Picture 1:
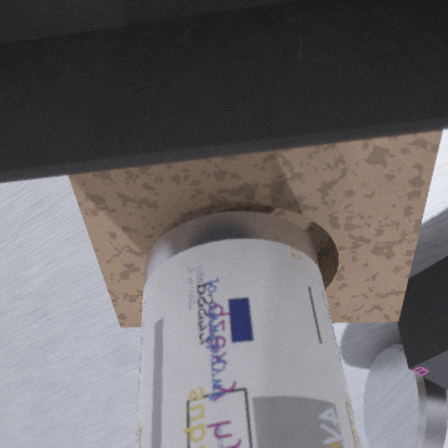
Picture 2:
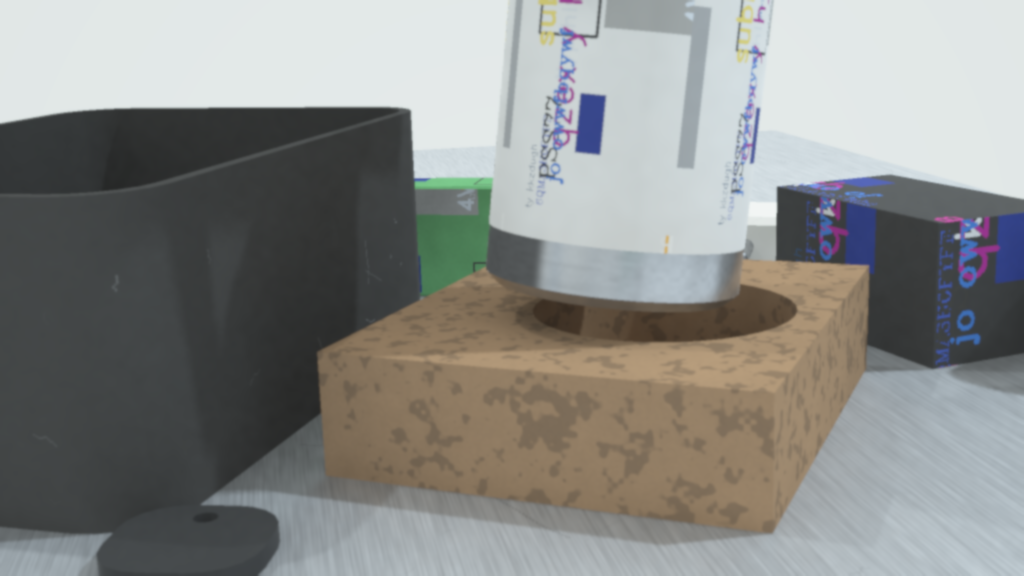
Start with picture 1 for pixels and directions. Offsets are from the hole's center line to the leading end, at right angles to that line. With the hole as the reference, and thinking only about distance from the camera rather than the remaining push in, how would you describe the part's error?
Closer to the camera than the target
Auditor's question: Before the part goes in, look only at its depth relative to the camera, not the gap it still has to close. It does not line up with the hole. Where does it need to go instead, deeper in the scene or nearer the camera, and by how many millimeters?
Deeper in the scene, 7.8 mm
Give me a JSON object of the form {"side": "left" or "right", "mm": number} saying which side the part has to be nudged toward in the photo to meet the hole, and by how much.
{"side": "right", "mm": 6.9}
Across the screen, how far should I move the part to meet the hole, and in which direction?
6.9 mm to the right
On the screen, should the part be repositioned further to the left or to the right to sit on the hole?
It should be repositioned further to the right.
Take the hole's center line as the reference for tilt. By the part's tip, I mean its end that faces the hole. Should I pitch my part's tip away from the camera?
Yes.
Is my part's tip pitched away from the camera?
No.
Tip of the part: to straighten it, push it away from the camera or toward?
Away
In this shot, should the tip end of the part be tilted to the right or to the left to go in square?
It should be tilted to the right.
